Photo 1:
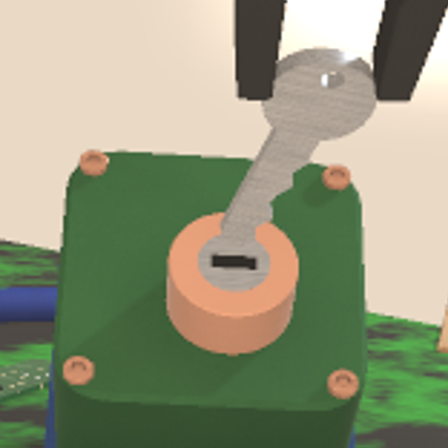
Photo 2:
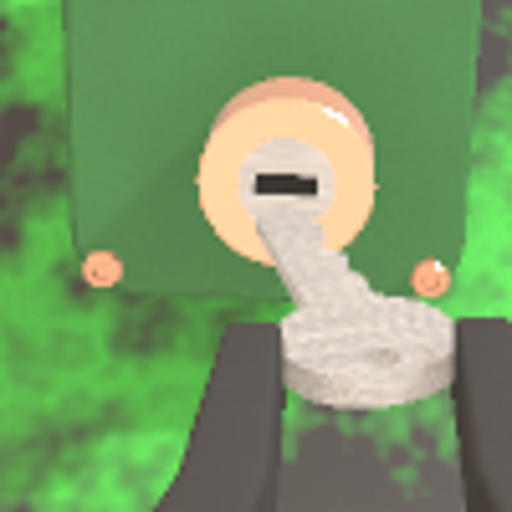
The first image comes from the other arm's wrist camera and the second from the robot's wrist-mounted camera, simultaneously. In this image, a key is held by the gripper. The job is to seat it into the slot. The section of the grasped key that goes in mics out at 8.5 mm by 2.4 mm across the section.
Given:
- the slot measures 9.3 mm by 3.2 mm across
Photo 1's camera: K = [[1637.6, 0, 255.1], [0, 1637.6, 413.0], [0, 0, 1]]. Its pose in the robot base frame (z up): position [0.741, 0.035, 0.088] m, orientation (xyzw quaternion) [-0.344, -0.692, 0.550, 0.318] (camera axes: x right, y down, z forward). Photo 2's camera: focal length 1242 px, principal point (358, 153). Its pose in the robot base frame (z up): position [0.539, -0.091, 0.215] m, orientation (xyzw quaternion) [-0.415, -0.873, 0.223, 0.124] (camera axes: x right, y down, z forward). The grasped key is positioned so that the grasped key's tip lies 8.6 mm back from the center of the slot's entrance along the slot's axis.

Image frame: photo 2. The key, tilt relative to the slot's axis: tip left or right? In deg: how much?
15° left

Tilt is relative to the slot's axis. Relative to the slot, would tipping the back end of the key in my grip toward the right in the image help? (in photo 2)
No

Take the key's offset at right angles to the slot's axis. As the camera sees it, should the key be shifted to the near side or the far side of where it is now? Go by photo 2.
the near side
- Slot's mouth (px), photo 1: (234, 262)
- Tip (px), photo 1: (236, 240)
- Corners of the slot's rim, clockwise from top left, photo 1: (210, 254), (257, 257), (257, 269), (210, 267)
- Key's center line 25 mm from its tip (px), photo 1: (282, 159)
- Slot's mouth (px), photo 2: (286, 185)
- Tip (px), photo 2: (282, 214)
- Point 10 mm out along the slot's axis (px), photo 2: (283, 208)
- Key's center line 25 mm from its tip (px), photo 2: (326, 283)
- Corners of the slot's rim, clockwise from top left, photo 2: (254, 173), (318, 175), (318, 196), (254, 194)
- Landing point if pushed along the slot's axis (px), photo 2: (285, 194)
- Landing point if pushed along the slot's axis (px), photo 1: (232, 267)

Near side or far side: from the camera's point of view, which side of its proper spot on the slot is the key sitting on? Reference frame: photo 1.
Near side
